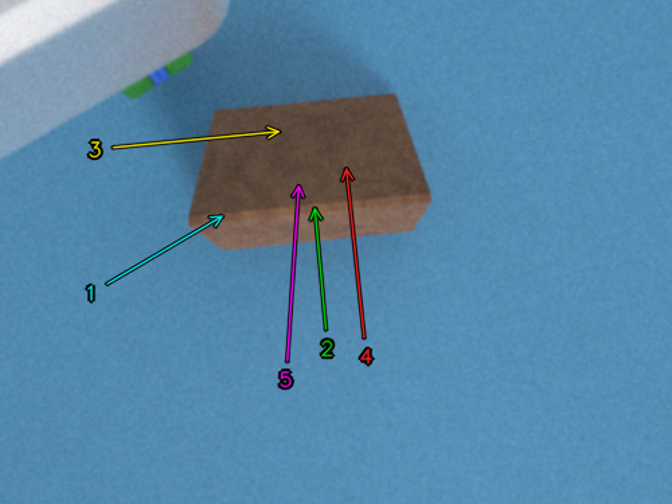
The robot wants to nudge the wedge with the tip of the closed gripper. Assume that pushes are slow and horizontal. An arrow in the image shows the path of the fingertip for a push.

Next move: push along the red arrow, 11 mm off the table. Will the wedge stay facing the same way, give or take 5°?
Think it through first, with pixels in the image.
The push goes from (364, 338) to (346, 169).
In the image, it goes mostly up.
The center of mass is at (311, 178). Projected to the push's height, it's at (312, 183).
The push's line passes right of the center of mass.
Pushing up, right of the center of mass, turns it counterclockwise.
Answer: No.
